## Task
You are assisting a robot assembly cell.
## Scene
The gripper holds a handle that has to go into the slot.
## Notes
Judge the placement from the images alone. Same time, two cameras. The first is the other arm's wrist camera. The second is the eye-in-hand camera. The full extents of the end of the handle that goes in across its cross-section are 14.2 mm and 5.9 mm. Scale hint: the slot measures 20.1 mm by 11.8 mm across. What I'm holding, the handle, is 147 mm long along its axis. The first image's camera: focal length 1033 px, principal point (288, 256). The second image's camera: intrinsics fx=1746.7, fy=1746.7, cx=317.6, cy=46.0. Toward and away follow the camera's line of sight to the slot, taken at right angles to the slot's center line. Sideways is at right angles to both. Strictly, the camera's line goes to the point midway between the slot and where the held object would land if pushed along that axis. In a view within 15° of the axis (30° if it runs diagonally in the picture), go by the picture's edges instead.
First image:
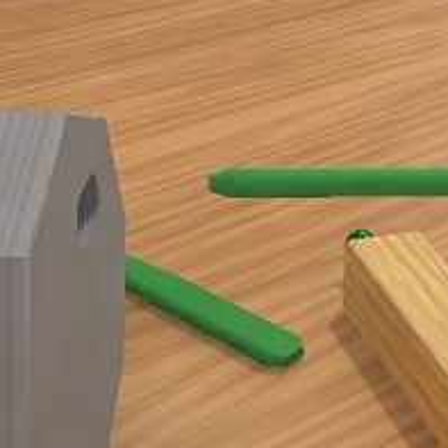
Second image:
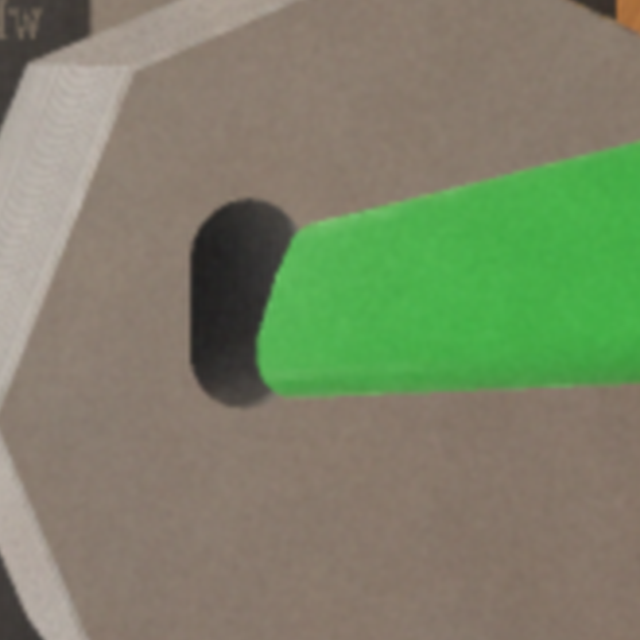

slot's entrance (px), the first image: (88, 210)
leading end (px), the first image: (209, 182)
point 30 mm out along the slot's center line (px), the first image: (233, 214)
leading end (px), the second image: (286, 312)
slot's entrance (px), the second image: (248, 303)
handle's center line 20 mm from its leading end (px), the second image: (400, 295)
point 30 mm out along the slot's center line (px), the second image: (377, 354)
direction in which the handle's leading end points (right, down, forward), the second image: [-0.42, 0.20, 0.89]
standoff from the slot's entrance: 25 mm
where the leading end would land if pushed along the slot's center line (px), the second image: (191, 275)
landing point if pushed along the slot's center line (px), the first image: (89, 178)
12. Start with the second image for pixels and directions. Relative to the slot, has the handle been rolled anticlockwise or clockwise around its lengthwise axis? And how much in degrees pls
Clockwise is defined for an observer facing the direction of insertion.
22 deg clockwise
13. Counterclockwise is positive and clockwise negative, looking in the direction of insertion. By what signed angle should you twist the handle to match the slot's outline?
+22°
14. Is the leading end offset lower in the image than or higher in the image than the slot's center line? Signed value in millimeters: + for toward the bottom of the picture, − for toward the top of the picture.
-1
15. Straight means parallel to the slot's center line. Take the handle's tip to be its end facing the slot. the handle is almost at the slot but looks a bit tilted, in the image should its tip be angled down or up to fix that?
its tip should be angled up.
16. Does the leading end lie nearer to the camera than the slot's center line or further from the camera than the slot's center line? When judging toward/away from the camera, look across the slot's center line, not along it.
nearer
